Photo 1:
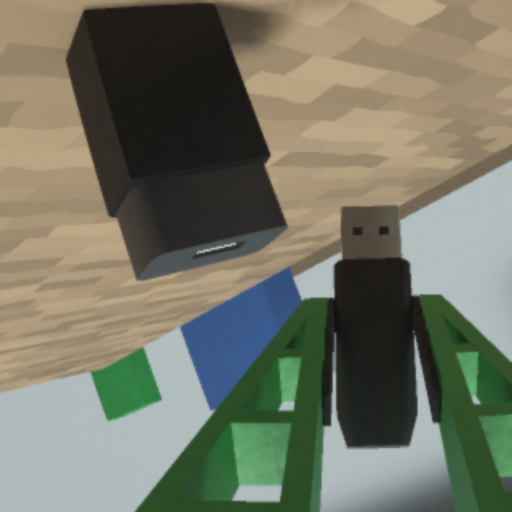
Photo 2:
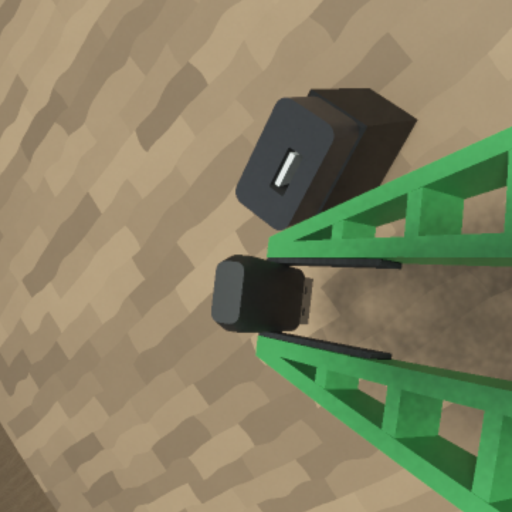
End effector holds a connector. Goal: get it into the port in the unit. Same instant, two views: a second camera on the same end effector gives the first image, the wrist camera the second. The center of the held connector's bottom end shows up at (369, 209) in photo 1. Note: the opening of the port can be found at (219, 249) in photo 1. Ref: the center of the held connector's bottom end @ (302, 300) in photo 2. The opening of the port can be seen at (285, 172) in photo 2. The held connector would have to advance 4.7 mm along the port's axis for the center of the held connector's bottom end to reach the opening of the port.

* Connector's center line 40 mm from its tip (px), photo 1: (376, 404)
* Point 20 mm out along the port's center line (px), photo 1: (251, 337)
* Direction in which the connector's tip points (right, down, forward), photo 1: [-0.03, -0.92, 0.39]
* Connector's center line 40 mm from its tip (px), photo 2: (243, 294)
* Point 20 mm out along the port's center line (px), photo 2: (241, 182)
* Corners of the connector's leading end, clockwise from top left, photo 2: (297, 276), (313, 278), (308, 325), (291, 323)
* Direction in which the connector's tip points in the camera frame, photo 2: [0.35, 0.08, 0.93]
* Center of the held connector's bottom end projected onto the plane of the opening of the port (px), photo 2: (311, 295)
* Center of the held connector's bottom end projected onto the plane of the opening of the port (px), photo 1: (361, 188)
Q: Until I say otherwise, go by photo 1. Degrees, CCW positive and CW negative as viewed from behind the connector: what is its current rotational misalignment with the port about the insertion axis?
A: 32°
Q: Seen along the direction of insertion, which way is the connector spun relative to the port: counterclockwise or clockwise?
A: It's spun counterclockwise.
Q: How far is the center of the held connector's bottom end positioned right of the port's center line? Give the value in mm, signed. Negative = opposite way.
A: 32.4
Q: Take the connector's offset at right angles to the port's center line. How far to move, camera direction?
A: 5.8 mm away from the camera.
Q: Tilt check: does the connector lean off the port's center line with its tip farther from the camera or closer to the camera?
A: Farther
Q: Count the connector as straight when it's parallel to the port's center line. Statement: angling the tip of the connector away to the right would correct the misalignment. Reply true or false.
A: false
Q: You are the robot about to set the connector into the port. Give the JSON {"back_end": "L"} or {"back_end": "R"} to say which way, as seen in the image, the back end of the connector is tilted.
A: {"back_end": "L"}
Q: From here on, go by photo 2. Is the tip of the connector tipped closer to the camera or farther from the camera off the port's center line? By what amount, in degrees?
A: Farther, 19°
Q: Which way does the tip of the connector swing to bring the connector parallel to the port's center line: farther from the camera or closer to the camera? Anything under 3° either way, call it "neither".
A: Closer
